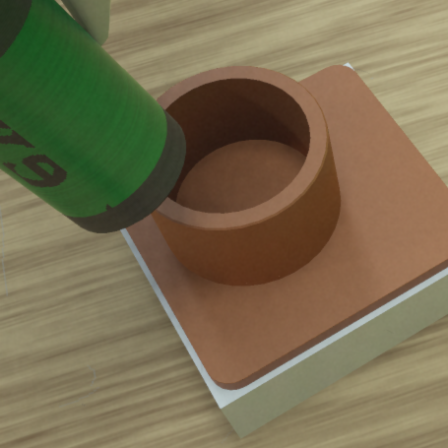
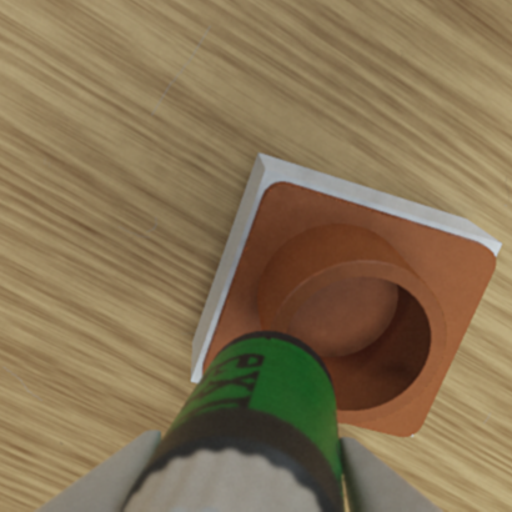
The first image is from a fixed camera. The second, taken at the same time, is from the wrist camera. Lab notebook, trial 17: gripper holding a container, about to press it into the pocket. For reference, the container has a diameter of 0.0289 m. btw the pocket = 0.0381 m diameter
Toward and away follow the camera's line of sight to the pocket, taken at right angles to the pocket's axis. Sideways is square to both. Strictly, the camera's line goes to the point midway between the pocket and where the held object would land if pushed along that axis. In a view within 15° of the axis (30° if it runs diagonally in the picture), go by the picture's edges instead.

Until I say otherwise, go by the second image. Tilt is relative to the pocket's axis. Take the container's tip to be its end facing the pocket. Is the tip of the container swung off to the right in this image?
Yes.
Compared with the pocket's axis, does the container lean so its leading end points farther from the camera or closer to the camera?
Farther
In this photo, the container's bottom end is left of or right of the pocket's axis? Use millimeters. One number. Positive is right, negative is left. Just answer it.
-24
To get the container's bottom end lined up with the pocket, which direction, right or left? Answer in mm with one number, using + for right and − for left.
24
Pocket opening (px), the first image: [228, 142]
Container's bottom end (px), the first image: [131, 176]
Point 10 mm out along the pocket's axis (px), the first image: [218, 116]
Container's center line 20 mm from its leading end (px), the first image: [65, 120]
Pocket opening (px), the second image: [358, 346]
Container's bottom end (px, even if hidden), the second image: [269, 394]
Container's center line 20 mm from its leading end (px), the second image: [259, 433]
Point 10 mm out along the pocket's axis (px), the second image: [369, 369]
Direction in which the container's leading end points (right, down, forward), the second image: [0.12, 0.04, 0.99]
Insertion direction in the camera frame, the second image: [-0.08, -0.24, 0.97]
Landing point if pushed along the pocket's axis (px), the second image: [261, 352]
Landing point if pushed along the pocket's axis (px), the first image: [154, 217]
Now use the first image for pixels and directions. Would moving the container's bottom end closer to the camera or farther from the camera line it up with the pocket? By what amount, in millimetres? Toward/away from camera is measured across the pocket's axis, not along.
11 mm farther
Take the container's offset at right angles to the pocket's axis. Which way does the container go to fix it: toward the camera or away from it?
Away from the camera, 11 mm.
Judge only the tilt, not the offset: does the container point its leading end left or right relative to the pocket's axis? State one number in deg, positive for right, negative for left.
17.2
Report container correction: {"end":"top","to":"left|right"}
{"end":"top","to":"right"}
